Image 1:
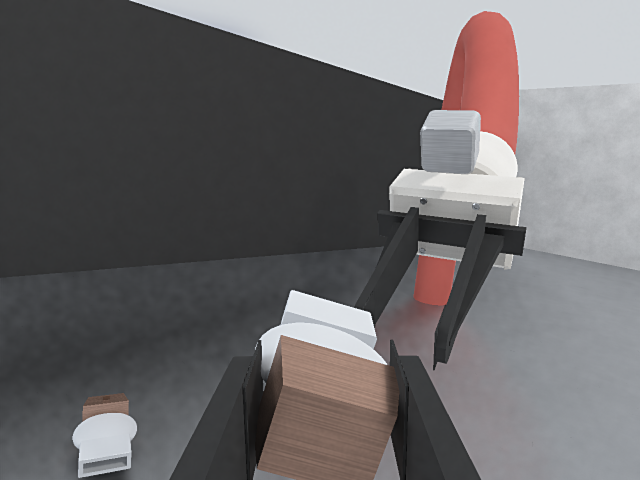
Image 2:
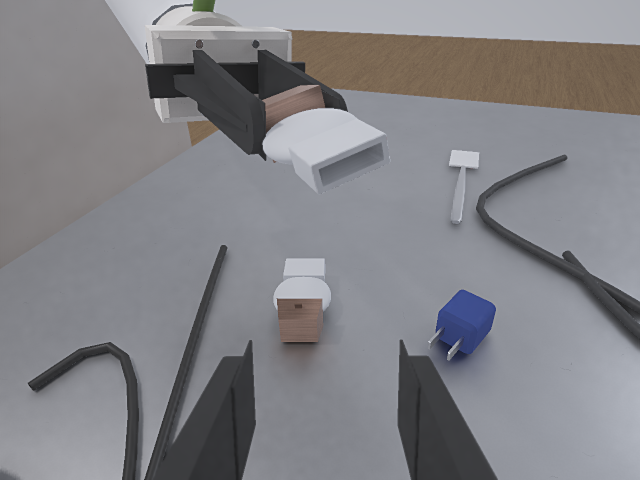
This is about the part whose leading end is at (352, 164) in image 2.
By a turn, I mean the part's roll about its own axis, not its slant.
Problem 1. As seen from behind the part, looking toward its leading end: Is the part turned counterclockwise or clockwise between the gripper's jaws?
clockwise
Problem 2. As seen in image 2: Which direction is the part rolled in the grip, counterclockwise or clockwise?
counterclockwise
